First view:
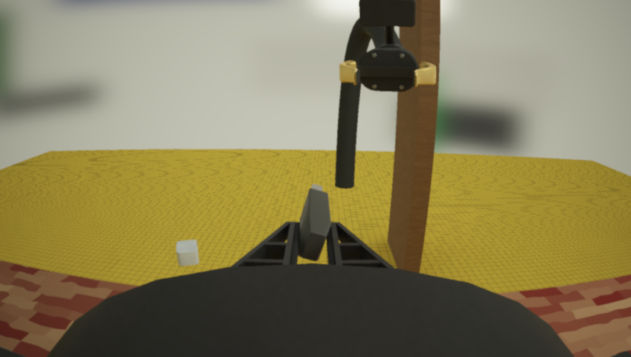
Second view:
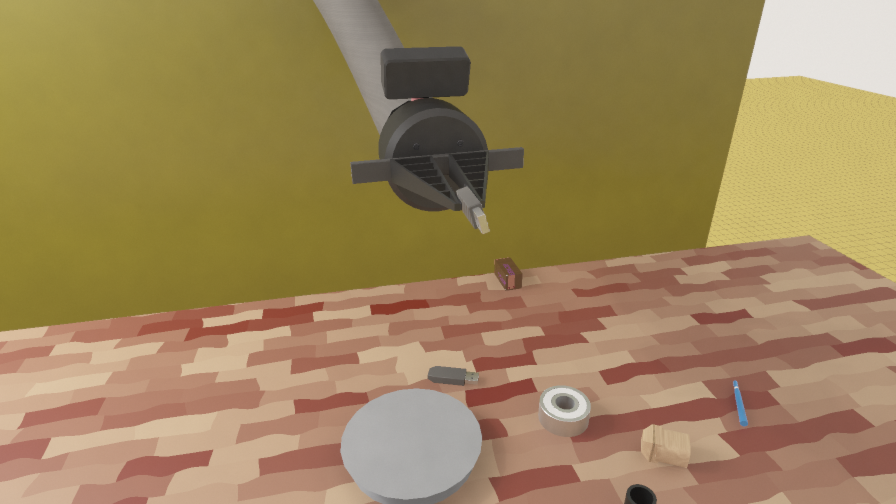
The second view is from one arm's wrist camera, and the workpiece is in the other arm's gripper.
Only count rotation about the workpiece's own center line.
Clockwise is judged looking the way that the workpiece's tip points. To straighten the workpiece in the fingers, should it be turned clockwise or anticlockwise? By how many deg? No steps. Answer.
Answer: Anticlockwise, 16 degrees
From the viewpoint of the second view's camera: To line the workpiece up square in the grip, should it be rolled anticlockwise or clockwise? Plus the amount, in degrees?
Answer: Clockwise, 16 degrees
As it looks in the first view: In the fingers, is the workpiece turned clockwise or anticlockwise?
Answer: Clockwise
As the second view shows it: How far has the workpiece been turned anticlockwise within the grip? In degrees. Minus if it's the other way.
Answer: 16
